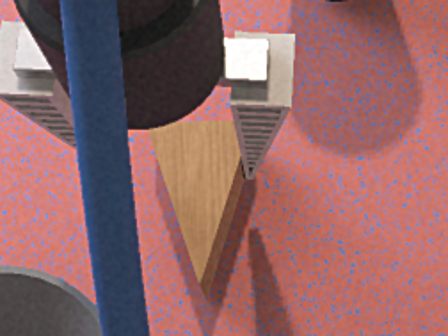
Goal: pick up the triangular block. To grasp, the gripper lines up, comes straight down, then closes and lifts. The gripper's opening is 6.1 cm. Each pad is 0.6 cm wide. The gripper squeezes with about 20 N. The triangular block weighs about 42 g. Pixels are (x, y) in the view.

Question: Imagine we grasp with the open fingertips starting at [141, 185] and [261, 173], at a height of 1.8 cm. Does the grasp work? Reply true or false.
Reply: true
